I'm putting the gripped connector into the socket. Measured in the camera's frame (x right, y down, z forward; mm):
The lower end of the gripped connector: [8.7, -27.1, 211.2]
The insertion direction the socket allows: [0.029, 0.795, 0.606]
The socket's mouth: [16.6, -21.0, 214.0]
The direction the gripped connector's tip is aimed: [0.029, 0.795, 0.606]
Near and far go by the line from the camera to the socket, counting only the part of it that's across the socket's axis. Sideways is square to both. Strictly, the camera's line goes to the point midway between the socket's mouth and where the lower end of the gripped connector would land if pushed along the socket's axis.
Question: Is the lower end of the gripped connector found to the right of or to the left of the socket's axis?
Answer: Left

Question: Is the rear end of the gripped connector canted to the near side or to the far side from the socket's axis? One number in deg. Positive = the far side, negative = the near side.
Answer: 0

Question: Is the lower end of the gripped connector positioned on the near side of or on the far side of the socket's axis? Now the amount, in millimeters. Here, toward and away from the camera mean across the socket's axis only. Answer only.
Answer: 1.1 mm to the far side
